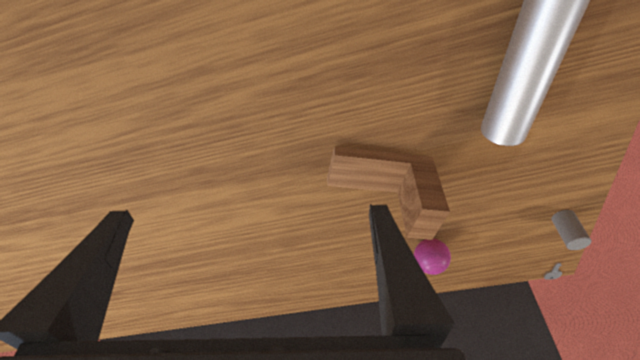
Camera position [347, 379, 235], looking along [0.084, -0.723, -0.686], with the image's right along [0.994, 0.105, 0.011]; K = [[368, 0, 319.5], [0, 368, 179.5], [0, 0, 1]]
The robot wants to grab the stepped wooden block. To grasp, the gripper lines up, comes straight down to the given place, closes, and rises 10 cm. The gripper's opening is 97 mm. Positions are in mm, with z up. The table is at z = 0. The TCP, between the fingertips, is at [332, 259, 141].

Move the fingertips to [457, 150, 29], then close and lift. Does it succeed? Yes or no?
Yes

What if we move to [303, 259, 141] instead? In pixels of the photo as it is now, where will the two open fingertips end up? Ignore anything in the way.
[54, 210] and [296, 205]

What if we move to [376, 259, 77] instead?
[256, 124] and [436, 119]

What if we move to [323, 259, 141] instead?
[106, 213] and [345, 208]

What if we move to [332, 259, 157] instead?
[116, 248] and [373, 242]

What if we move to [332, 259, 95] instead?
[163, 140] and [359, 135]

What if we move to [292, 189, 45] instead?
[145, 165] and [280, 161]

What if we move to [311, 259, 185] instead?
[17, 317] and [318, 311]
